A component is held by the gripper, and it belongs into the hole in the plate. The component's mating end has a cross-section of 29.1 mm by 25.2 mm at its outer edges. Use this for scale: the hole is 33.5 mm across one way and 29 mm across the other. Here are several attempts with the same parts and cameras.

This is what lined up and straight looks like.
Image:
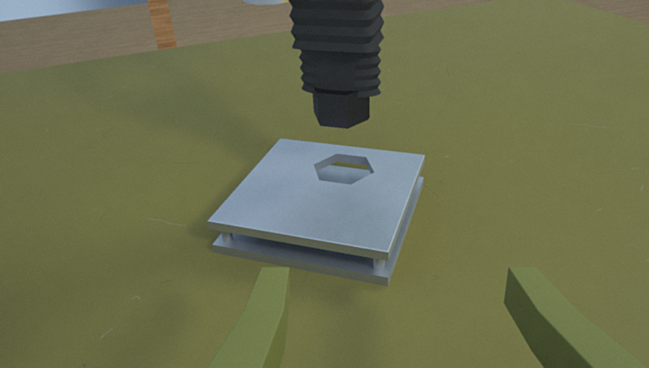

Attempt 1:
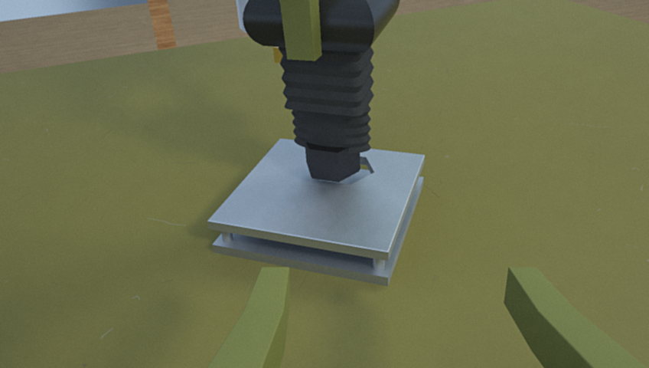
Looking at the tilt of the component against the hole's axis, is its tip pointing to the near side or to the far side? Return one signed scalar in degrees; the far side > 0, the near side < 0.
2

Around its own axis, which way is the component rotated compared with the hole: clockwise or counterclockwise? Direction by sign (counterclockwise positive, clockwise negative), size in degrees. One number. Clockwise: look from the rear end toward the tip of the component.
0
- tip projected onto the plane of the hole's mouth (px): x=333, y=174
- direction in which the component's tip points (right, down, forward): [0.05, 0.83, 0.56]
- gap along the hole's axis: 4 mm

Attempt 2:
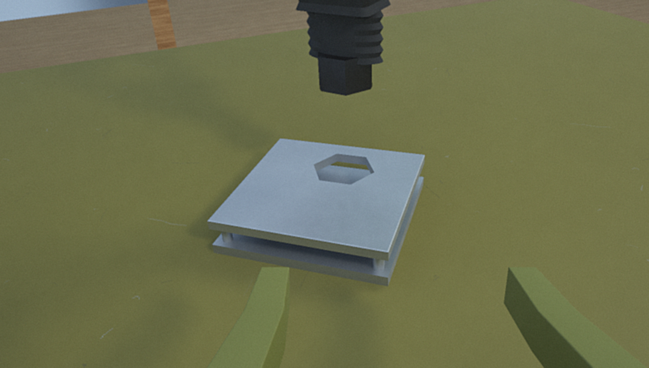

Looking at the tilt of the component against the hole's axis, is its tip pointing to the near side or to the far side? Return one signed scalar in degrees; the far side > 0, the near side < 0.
0

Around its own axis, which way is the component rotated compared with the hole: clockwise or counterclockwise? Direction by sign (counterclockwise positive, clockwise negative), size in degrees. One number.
-12
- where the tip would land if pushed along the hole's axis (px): x=348, y=162
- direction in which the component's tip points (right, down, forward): [0.05, 0.85, 0.53]
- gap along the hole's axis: 44 mm

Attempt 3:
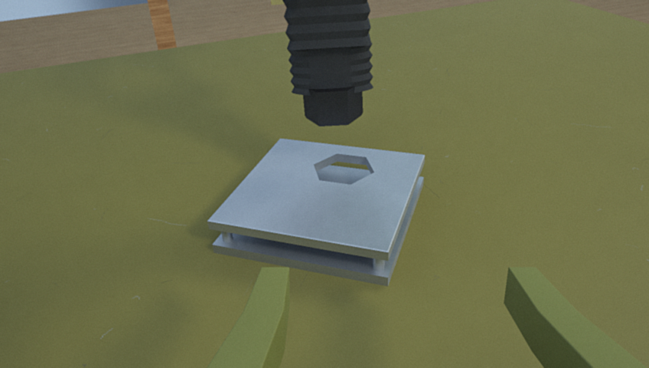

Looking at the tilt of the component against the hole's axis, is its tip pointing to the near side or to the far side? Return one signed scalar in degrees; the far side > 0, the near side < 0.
-4

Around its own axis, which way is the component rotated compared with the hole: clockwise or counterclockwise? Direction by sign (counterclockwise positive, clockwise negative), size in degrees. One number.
18
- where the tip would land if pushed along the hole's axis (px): x=336, y=167
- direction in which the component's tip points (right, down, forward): [0.07, 0.88, 0.47]
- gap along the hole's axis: 29 mm
